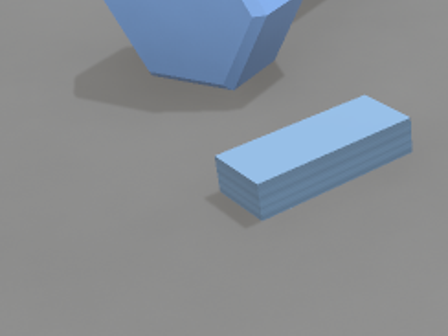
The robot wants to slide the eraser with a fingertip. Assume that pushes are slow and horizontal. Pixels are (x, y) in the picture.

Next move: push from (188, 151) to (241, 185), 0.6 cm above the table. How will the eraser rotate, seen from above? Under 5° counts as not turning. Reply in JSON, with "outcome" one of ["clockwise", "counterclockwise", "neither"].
{"outcome": "counterclockwise"}
